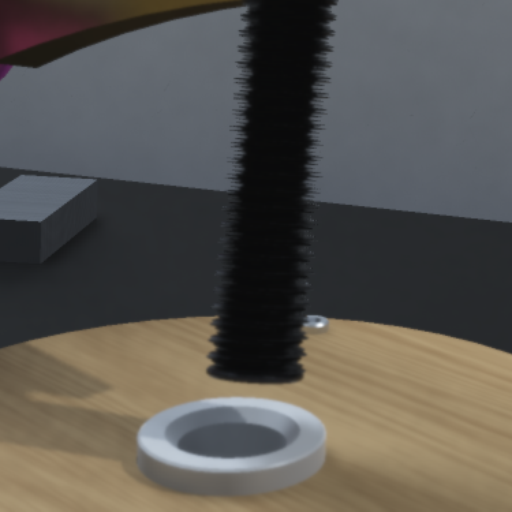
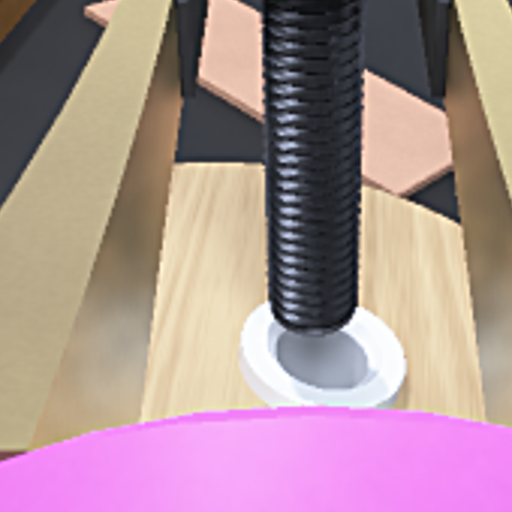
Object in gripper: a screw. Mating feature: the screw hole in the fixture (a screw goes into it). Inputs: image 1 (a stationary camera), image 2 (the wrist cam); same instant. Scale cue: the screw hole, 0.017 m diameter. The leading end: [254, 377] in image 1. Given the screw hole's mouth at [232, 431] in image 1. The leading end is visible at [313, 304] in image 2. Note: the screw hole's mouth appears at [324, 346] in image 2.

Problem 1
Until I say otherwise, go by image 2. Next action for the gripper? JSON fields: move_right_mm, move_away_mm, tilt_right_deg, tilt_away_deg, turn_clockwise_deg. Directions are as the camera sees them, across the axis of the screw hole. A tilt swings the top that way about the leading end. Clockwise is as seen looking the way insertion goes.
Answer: {"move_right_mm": 3.7, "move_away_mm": -0.1, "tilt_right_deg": 10, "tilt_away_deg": 9, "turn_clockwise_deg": 0}
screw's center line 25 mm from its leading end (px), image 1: [269, 217]
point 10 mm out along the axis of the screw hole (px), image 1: [234, 369]
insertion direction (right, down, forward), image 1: [-0.05, 0.99, 0.11]
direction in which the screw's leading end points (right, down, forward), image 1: [-0.08, 0.99, -0.11]
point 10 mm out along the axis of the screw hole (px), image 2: [336, 300]
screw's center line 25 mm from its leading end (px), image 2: [313, 191]
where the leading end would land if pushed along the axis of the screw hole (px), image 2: [304, 341]
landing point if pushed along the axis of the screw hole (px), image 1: [253, 426]
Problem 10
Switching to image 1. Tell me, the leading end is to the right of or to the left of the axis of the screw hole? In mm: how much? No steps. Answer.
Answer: 3 mm right
